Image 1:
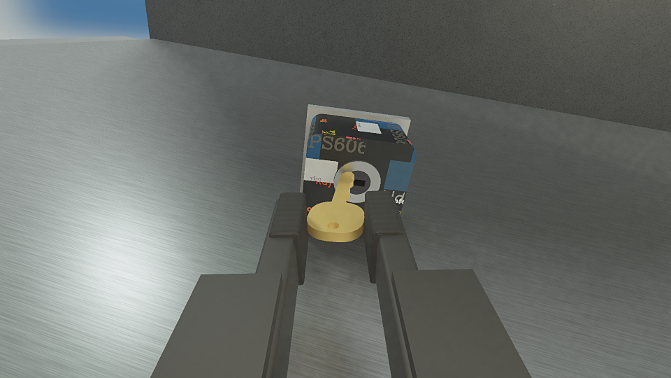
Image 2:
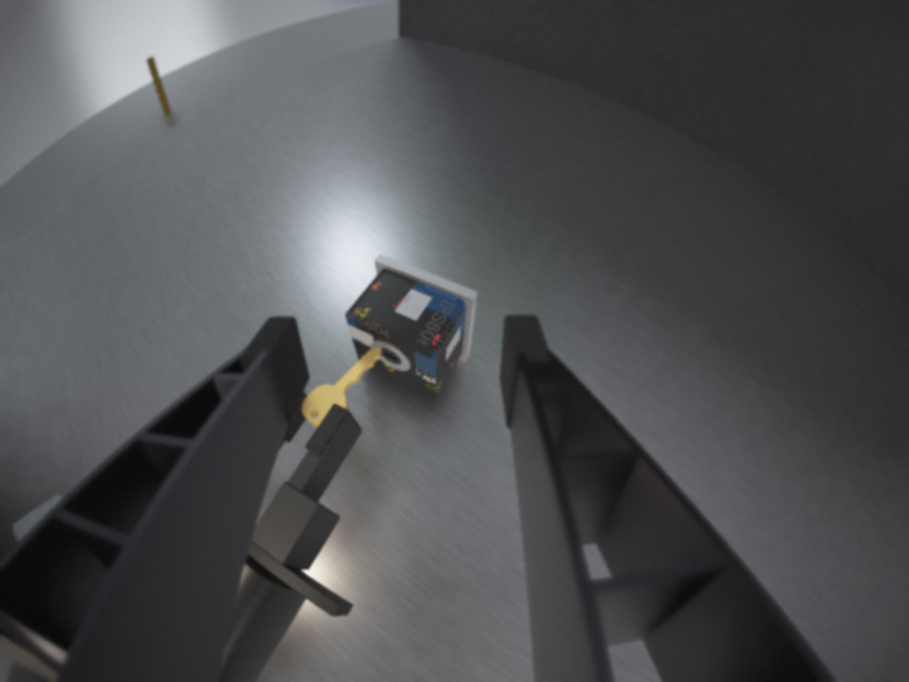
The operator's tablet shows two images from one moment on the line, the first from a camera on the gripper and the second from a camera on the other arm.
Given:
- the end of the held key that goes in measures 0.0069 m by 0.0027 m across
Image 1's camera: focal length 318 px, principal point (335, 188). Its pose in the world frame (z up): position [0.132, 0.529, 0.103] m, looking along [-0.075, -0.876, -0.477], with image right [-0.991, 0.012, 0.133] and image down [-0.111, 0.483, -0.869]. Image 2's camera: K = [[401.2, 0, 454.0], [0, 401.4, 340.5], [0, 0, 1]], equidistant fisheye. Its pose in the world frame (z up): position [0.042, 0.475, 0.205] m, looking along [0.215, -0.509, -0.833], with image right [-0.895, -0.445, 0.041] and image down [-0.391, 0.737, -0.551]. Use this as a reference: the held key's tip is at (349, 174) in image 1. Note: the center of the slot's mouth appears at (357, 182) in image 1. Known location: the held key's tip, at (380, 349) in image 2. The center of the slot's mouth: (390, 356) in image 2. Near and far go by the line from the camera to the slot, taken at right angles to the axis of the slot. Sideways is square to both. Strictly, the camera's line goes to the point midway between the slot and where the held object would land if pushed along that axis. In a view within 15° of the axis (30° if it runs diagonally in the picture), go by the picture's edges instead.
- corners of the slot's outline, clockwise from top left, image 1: (349, 178), (365, 180), (364, 186), (348, 184)
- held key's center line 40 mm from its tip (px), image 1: (335, 221)
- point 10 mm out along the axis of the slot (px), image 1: (358, 193)
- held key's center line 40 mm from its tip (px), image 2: (323, 407)
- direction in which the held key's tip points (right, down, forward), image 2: [0.59, -0.66, 0.46]
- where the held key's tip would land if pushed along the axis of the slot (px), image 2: (381, 347)
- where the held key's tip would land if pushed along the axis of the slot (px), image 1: (349, 173)
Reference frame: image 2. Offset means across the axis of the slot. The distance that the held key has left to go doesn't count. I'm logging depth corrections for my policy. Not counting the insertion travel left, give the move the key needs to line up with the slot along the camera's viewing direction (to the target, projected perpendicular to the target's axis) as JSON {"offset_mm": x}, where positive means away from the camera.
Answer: {"offset_mm": 2.3}
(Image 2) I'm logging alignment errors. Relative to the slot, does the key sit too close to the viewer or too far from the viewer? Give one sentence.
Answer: It sits too close to the viewer.
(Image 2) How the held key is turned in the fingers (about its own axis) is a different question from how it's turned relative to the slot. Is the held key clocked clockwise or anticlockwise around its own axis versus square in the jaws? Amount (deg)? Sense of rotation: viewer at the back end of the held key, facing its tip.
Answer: clockwise, 1 degree
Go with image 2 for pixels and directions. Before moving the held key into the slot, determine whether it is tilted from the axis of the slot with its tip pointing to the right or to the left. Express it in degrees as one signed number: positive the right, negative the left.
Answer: +9
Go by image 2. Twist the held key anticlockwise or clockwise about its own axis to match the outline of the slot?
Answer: clockwise
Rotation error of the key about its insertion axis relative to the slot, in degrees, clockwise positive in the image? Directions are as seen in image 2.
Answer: -7
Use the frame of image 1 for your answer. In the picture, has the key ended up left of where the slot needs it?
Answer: Yes
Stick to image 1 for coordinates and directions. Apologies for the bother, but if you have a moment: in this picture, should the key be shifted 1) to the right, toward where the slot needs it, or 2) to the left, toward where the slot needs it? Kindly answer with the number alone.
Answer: 1
